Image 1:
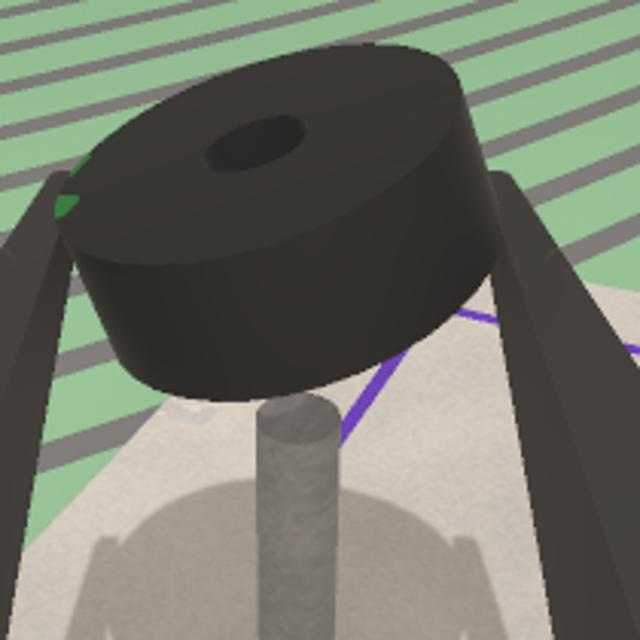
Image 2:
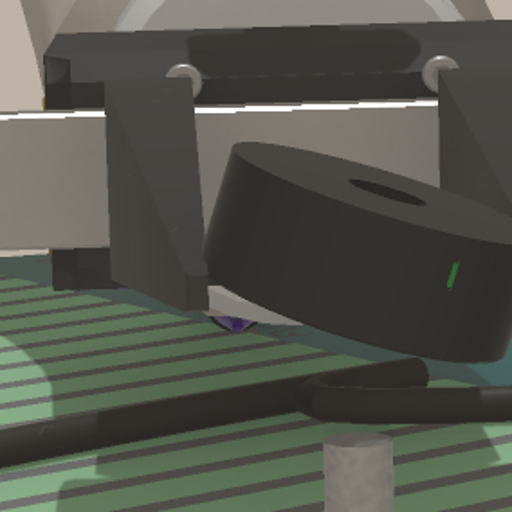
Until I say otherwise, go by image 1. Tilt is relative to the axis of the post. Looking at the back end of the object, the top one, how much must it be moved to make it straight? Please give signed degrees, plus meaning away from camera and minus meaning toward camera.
-2°
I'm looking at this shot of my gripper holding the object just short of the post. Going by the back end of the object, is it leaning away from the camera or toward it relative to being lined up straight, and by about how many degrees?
Away from the camera, 2°
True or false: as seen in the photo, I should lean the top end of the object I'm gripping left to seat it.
False
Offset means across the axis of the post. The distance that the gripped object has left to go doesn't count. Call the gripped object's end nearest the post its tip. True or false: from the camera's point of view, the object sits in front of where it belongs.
False
